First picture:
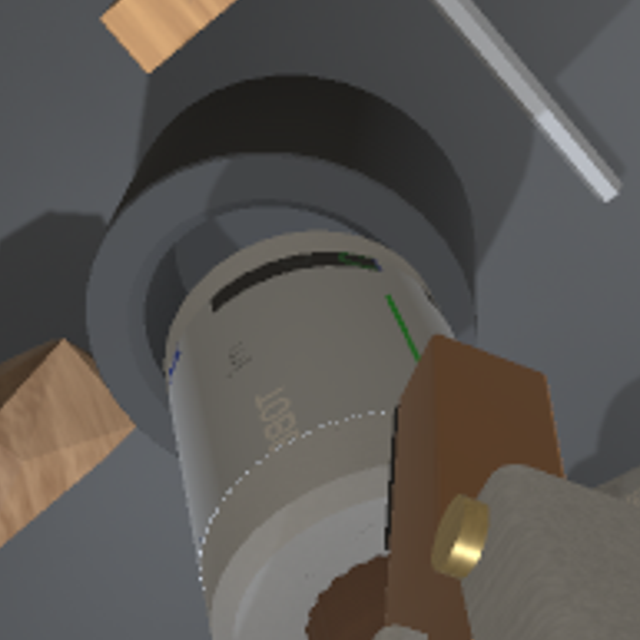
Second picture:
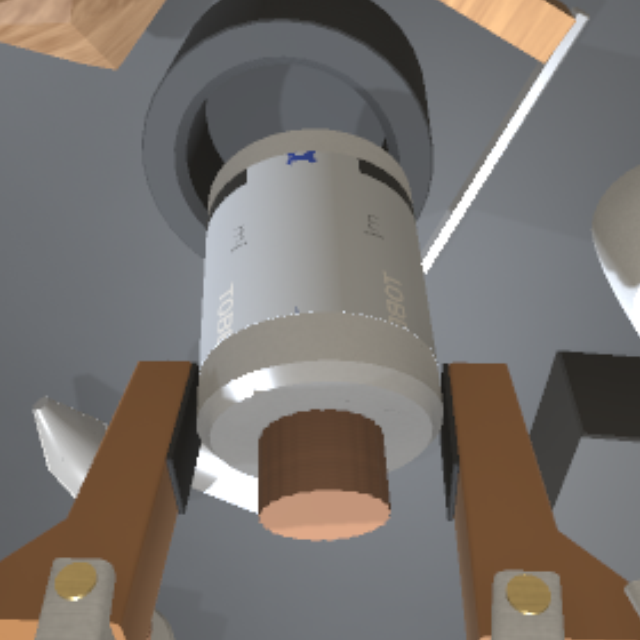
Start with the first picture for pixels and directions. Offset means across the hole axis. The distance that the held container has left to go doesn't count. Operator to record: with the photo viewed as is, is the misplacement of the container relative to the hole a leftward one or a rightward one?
Rightward
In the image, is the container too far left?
No
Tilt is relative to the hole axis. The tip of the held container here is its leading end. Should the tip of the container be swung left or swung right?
It should be swung right.
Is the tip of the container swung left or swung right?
It's swung left.
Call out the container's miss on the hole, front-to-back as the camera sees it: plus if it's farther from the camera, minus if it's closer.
-4.4 mm
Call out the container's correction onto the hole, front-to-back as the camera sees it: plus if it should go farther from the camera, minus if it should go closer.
+4.4 mm
